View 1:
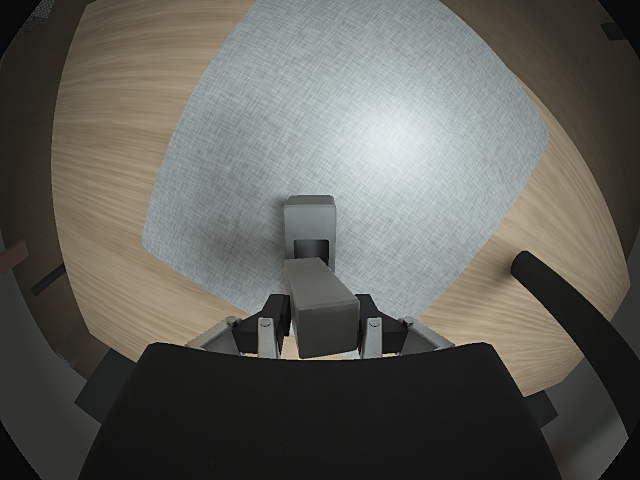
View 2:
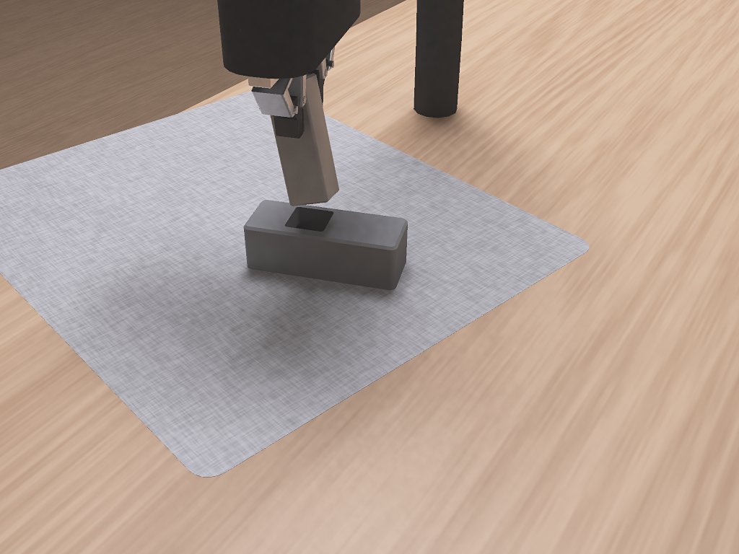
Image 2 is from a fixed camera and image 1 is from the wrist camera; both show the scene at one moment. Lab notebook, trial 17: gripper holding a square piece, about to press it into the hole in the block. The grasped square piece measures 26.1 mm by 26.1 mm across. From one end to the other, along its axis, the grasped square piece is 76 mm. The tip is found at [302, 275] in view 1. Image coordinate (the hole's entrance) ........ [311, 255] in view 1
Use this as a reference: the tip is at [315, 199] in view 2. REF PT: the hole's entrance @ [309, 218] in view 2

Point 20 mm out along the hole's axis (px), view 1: [310, 268]
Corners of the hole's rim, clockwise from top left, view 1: [293, 239], [329, 239], [328, 270], [295, 270]
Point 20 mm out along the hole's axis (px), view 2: [308, 192]
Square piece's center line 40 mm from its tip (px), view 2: [302, 137]
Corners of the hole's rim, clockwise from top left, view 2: [296, 206], [334, 211], [323, 231], [283, 226]
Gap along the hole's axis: 19.0 mm
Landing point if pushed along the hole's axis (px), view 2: [316, 224]
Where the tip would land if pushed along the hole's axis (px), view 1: [304, 262]
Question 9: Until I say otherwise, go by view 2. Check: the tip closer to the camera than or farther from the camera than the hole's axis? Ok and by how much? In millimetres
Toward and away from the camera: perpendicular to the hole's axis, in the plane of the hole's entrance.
Closer, 7.4 mm
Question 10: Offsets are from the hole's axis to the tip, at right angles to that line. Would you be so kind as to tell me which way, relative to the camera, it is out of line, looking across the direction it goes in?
Toward the camera
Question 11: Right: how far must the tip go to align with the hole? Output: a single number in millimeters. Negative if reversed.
-4.2
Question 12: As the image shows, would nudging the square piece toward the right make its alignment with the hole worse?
Yes
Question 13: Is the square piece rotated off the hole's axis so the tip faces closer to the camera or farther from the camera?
Closer
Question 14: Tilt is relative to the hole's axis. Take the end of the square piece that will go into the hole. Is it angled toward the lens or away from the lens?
Toward the lens
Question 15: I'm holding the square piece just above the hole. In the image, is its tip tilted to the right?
Yes
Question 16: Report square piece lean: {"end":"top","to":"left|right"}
{"end":"top","to":"left"}
